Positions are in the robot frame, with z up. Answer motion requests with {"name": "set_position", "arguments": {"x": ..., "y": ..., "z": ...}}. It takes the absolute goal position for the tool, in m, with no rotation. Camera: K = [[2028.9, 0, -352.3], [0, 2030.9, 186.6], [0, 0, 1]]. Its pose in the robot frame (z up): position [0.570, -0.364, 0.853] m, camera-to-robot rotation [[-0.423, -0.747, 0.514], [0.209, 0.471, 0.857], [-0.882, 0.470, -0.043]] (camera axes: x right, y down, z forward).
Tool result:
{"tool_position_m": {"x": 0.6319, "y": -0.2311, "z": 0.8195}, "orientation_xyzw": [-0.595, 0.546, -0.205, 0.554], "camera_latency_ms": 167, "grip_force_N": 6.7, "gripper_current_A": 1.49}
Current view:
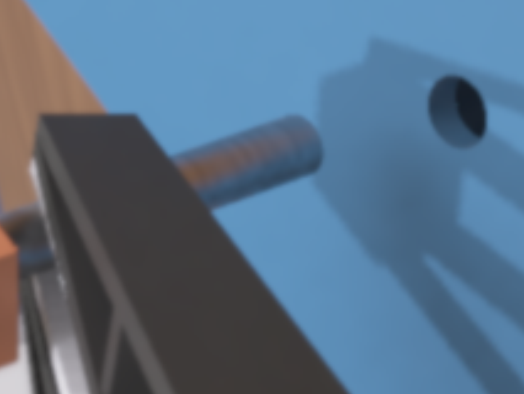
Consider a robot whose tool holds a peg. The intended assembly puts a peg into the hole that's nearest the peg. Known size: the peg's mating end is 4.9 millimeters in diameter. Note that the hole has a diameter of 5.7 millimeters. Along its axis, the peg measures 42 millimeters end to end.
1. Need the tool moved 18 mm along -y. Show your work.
Now at {"x": 0.6319, "y": -0.2311, "z": 0.8195}
Move by {"x": 0.0000, "y": -0.0180, "z": 0.0000}
x: 0.6319 + 0.0000 = 0.6319
y: -0.2311 - 0.0180 = -0.2491
z: 0.8195 + 0.0000 = 0.8195
Final answer: {"name": "set_position", "arguments": {"x": 0.6319, "y": -0.2491, "z": 0.8195}}
